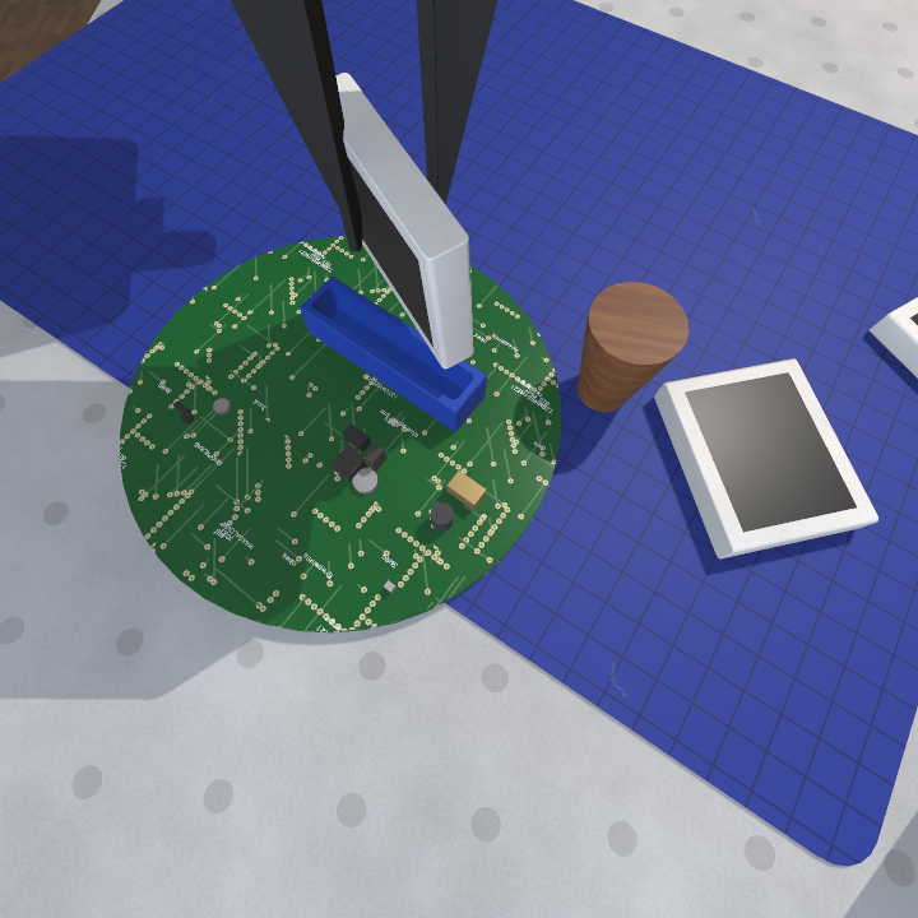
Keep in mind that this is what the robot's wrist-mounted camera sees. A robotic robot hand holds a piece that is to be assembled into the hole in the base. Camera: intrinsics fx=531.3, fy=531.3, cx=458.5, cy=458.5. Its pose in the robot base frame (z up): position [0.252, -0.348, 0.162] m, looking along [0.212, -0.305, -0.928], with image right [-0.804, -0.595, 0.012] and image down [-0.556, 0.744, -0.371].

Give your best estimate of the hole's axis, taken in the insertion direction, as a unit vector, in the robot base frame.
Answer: [0.00, 0.00, -1.00]
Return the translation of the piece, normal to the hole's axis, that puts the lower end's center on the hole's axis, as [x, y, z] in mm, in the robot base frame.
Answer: [0.1, 12.0, 0.0]
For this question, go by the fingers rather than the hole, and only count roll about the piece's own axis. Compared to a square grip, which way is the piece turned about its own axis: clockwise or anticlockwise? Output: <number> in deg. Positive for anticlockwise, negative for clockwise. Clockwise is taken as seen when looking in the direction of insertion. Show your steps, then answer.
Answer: Across its lower end, its midline runs from (396, 297) to (426, 282)
Square in the fingers, that would run from (394, 290) to (428, 289)
So it's rolled about 30° anticlockwise
So: +30
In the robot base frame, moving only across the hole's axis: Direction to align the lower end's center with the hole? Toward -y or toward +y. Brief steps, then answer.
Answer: Move to the right ≈ -8.7 mm, along [-0.70, -0.71, 0.00]
Move away from the viewer ≈ -8.3 mm, along [0.71, -0.70, 0.00]
y: -8.7 × -0.71 + -8.3 × -0.7 = 12.0 mm
So: +y
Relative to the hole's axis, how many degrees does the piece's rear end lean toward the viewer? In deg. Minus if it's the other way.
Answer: +3
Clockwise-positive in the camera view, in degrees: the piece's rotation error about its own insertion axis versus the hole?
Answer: 23°
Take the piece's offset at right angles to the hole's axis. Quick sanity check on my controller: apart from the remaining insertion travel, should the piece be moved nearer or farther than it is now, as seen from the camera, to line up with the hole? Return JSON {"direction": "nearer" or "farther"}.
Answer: {"direction": "nearer"}
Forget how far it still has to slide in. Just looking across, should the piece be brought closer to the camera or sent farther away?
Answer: closer
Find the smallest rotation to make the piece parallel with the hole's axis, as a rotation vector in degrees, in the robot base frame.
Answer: [5, -1, 0]
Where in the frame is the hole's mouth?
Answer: (390, 339)
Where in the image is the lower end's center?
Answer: (411, 289)
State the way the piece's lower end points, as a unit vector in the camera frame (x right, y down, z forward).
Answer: [0.05, 0.32, 0.95]
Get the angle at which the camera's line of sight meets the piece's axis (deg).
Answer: 37
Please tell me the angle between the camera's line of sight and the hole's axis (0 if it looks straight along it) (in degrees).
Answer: 35
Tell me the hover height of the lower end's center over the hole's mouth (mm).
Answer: 12.2
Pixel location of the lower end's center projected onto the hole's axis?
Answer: (386, 315)
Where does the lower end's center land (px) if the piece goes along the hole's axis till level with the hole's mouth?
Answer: (414, 315)
